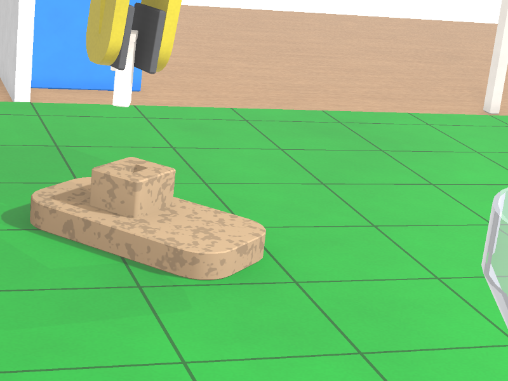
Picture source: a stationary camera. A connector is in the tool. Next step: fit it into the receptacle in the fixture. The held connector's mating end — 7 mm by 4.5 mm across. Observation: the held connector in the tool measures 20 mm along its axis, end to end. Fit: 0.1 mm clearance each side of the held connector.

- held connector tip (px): (121, 104)
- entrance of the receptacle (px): (134, 168)
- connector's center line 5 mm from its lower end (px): (123, 86)
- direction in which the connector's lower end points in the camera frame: [-0.12, 0.96, 0.26]
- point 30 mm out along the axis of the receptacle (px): (142, 63)
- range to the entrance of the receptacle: 32.0 cm
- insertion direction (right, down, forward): [-0.11, 0.95, 0.29]
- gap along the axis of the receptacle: 18.7 mm
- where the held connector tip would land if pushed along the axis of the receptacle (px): (116, 169)
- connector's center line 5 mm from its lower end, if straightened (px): (122, 86)
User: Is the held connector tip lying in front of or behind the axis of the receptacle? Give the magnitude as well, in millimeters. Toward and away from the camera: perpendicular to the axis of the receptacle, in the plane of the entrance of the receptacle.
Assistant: in front, 2.2 mm
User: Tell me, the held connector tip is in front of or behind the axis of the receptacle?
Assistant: in front
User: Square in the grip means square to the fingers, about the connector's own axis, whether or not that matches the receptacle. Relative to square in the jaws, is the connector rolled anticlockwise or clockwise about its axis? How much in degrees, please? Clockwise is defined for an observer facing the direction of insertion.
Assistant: clockwise, 28 degrees
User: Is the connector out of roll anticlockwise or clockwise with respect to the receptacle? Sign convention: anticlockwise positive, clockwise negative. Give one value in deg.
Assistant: 32
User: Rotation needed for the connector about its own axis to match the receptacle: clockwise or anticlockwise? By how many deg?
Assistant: clockwise, 32 degrees
